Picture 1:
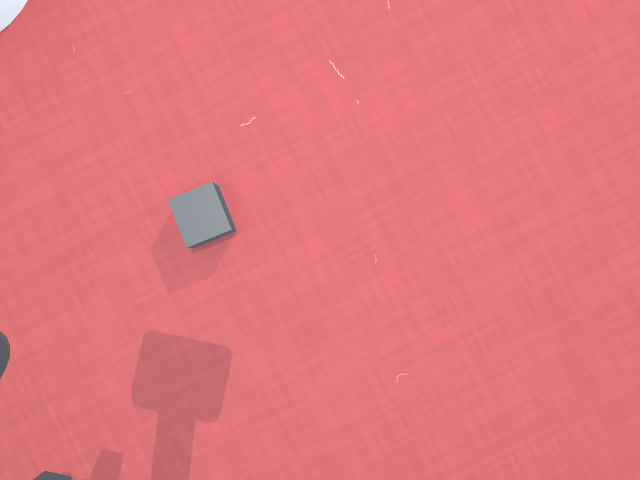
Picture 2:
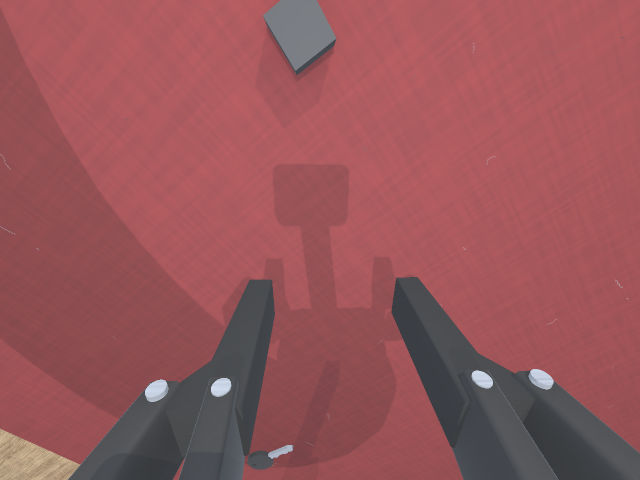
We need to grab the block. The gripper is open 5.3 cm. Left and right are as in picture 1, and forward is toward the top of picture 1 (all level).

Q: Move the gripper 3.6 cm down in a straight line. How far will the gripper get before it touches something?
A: All the way
